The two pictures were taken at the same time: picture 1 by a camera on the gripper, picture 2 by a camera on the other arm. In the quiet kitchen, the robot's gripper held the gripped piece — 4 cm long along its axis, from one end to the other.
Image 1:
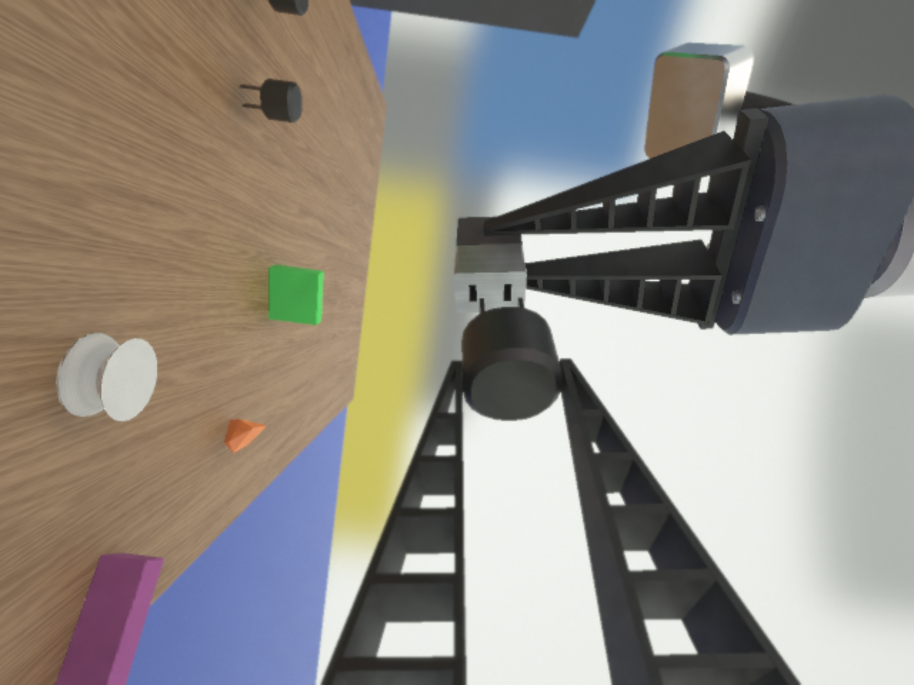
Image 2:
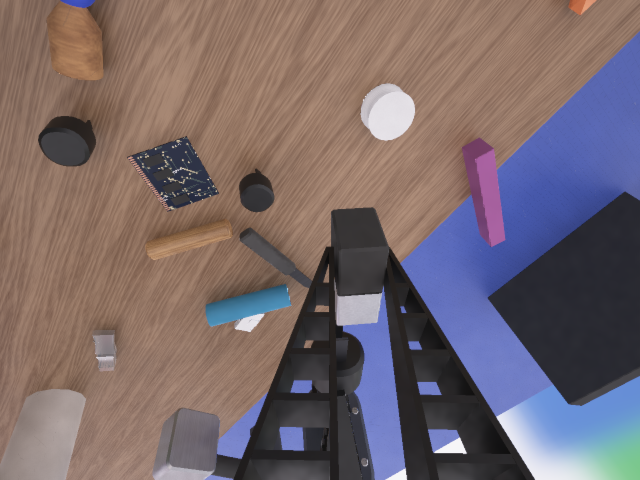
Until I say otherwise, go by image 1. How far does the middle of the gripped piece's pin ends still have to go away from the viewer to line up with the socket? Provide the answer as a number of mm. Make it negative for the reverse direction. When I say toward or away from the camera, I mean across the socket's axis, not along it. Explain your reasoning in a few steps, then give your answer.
Image 1: tip at (500, 305), socket at (490, 293)
Image 2: tip at (339, 327), socket at (352, 300)
Let g be the gap along the axis, d the offset away from image 1's camera, and s the offset to the right in image 1
s ≈ 3.4 mm
In image 1 it looks 4.1 mm out along the axis: 0.59 g + 0.81 d - 0.01 s = 4.1
In image 2 it looks 13.2 mm out along the axis: 0.64 g - 0.14 d + 0.76 s = 13.2
Solving: g = 15.3 mm, d = -6.0 mm
Answer: 6.0
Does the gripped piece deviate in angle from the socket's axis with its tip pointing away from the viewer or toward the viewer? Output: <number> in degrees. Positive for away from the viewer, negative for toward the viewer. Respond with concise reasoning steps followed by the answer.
Tip at (500, 305)
30 mm back along its center line: (509, 366)
If it were straight, that would be at (503, 368)
The difference has a component of 2.4 px toward the viewer
At about 2.47 px/mm, that's 2.4 / 2.47 = 1.0 mm
Its tail end leans asin(1.0 / 30) = 2° that way, so its tip points away from the viewer
Answer: 2
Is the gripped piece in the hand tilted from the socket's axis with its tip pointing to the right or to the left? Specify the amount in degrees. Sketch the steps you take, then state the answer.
Tip at (500, 305)
30 mm back along its center line: (509, 366)
If it were straight, that would be at (503, 368)
The difference has a component of 5.6 px to the right
At about 3.5 px/mm, that's 5.6 / 3.5 = 1.6 mm
Its tail end leans asin(1.6 / 30) = 3° that way, so its tip points to the left
Answer: Left, 3°
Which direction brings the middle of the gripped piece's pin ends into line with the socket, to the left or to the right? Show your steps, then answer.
Tip at (500, 305), socket at (490, 293)
Gap along the axis ≈ 15.3 mm
Pushed straight in, it lands at (499, 278)
Its miss has a component of 9.6 px to the right
Scale that way ≈ 2.77 px/mm
Offset = 9.6 / 2.77 = 3.5 mm
Answer: Left
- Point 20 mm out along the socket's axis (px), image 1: (491, 328)
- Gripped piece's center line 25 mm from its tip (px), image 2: (336, 358)
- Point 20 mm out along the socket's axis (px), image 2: (350, 326)
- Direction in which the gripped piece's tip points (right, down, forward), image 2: [0.02, -0.80, -0.61]
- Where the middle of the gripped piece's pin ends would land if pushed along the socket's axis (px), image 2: (340, 307)
